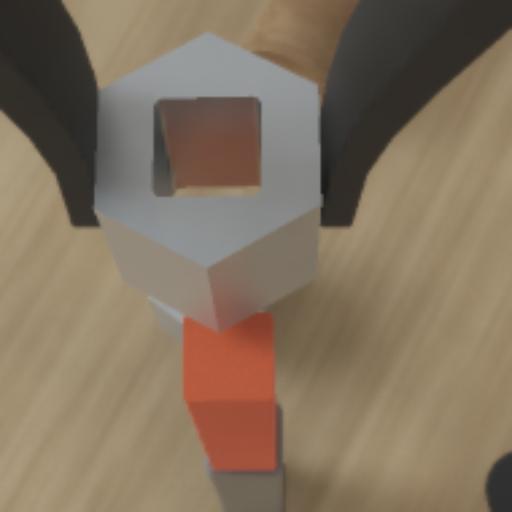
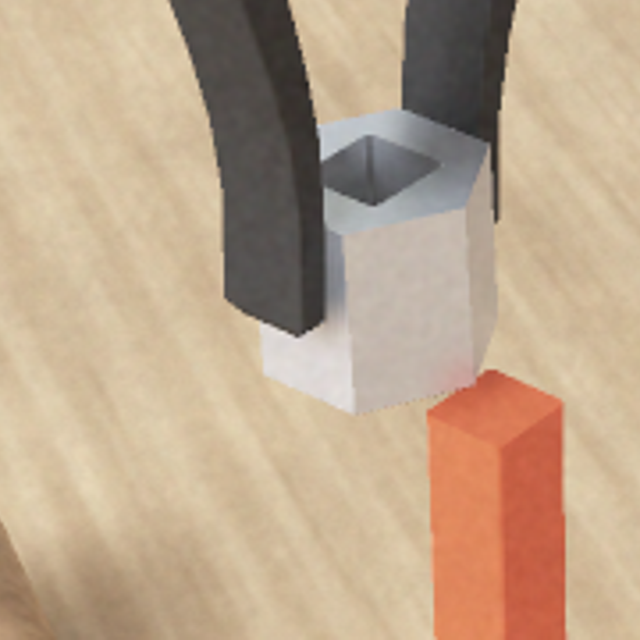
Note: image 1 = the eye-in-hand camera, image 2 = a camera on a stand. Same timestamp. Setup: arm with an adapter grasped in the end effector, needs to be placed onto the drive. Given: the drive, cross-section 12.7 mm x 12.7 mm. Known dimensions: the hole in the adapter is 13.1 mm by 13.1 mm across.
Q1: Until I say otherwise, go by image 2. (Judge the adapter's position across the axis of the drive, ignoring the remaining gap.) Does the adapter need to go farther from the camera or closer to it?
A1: Closer to the camera, by 12 mm.
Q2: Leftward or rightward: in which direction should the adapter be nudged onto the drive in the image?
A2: Rightward
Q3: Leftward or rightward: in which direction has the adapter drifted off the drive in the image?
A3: Leftward
